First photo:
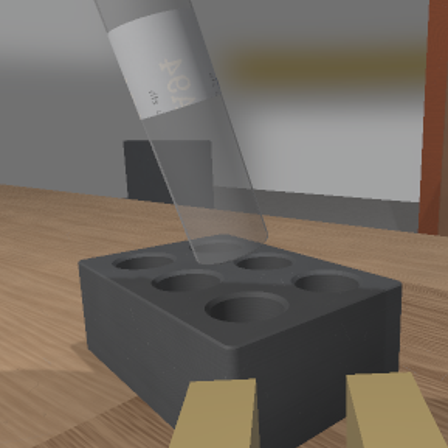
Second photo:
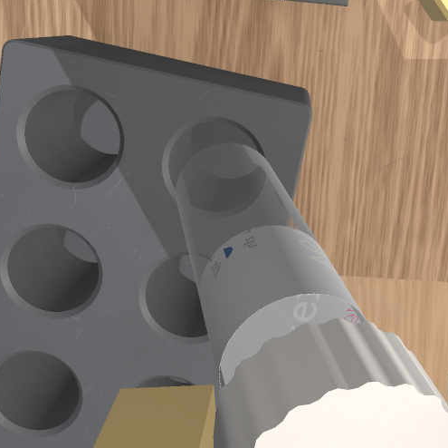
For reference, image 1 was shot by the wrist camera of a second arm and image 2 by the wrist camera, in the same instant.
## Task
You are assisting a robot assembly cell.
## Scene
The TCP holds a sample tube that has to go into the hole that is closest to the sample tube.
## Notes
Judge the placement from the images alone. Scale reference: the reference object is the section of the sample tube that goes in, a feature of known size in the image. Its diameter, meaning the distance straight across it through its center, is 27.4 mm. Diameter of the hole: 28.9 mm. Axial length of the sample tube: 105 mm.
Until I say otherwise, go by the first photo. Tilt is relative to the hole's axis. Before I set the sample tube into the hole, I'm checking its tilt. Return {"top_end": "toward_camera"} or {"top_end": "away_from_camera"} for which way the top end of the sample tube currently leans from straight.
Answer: {"top_end": "toward_camera"}

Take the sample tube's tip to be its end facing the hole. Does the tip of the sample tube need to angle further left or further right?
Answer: Further left

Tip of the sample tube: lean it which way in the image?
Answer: Left

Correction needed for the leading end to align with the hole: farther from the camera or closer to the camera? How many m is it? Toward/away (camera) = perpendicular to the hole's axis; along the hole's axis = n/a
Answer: Farther, 0.0042 m

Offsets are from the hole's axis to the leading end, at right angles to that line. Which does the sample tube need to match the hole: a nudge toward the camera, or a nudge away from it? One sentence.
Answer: It needs a nudge away from the camera.
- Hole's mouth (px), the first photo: x=247, y=305
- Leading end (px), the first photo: x=233, y=248
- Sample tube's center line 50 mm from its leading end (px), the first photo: x=183, y=112
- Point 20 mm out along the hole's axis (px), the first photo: x=245, y=255
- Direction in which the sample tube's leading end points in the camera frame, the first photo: [0.28, 0.90, 0.33]
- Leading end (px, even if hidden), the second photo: x=225, y=188
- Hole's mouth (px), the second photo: x=214, y=168
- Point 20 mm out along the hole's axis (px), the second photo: x=205, y=184
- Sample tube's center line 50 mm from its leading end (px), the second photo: x=264, y=280
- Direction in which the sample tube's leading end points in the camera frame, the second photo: [-0.29, -0.37, 0.88]
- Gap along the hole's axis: 0.0237 m
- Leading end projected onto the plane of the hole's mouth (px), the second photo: x=234, y=169
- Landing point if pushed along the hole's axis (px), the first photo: x=235, y=310
